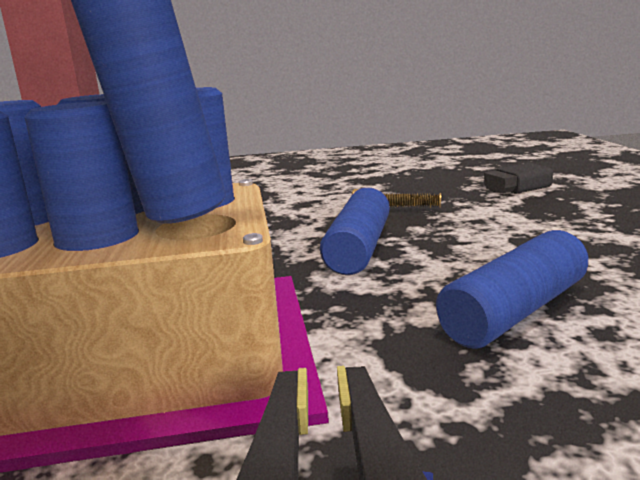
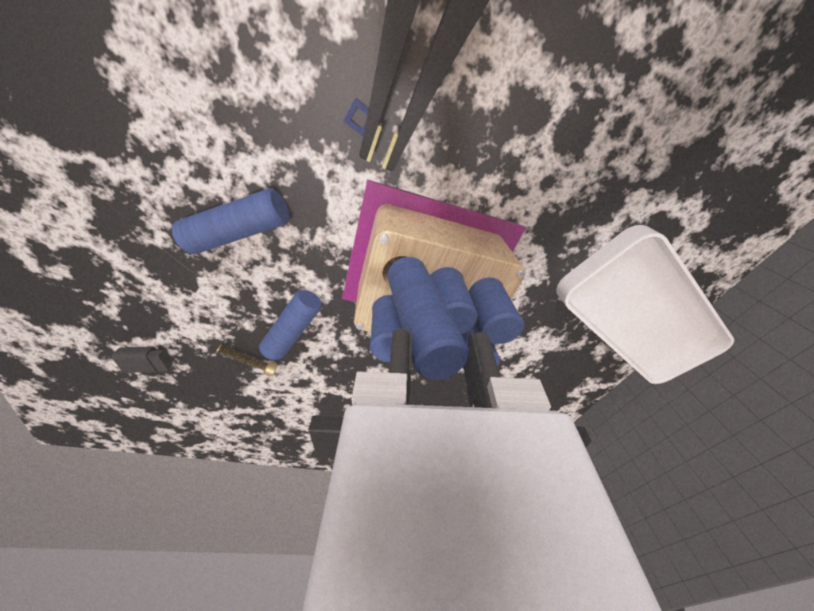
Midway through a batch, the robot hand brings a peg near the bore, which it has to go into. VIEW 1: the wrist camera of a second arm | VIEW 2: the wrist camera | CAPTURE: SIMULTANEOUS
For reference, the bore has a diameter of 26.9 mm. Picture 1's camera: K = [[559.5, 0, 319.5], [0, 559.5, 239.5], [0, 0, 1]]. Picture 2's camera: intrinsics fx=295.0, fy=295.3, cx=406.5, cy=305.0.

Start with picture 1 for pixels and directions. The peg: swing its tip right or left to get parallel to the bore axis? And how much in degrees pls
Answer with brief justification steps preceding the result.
Tip at (188, 209)
50 mm back along its center line: (138, 50)
If it were straight, that would be at (164, 46)
The difference has a component of 27.0 px left
At about 3.54 px/mm, that's 27.0 / 3.54 = 7.6 mm
Its rear end leans asin(7.6 / 50) = 9° that way, so its tip points right
Answer: 9 deg left
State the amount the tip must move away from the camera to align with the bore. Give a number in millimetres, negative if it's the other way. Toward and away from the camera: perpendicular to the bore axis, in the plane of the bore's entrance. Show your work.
Picture 1: tip at (188, 209), bore at (196, 226)
Picture 2: tip at (406, 273), bore at (401, 273)
Let g be the gap along the axis, d the offset away from picture 1's camera, and s the offset to the right in picture 1
s ≈ -1.8 mm
In picture 1 it looks 5.8 mm out along the axis: 0.96 g + 0.29 d = 5.8
In picture 2 it looks 0.1 mm out along the axis: 0.51 g + 0.83 d - 0.22 s = 0.1
Solving: g = 7.6 mm, d = -5.0 mm
Answer: 5.0
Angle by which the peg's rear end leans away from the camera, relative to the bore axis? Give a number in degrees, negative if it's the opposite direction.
-1
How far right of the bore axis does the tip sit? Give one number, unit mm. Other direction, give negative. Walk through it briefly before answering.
Tip at (188, 209), bore at (196, 226)
Gap along the axis ≈ 7.6 mm
Pushed straight in, it lands at (191, 231)
Its miss has a component of 5.6 px left
Scale that way ≈ 3.07 px/mm
Offset = 5.6 / 3.07 = 1.8 mm
Answer: -1.8
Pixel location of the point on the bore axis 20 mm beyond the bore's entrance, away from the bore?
(188, 168)
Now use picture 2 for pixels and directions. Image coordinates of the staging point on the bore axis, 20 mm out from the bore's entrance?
(403, 289)
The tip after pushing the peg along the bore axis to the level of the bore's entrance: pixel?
(405, 267)
